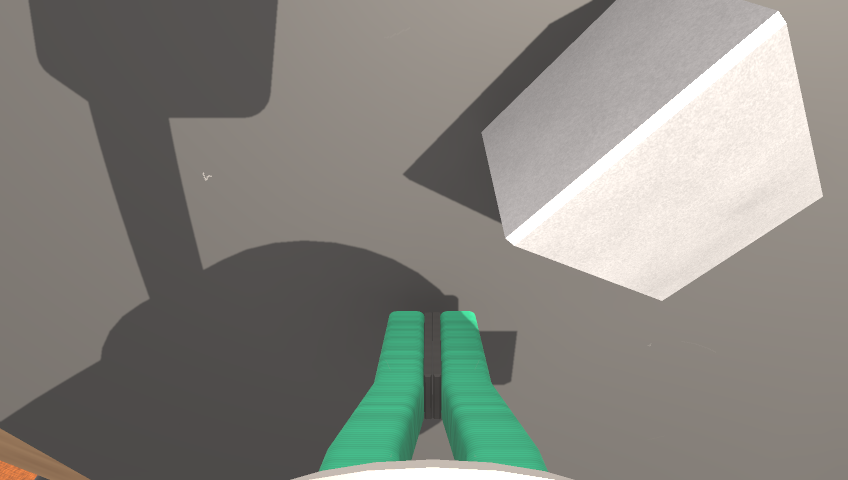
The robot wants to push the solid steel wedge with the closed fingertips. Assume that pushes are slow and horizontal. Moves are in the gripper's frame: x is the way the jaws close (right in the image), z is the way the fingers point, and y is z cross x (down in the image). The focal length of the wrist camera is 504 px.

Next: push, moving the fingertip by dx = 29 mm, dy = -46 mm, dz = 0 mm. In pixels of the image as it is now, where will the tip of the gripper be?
(569, 172)

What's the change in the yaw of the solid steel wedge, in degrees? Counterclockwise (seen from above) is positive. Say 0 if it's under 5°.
-9
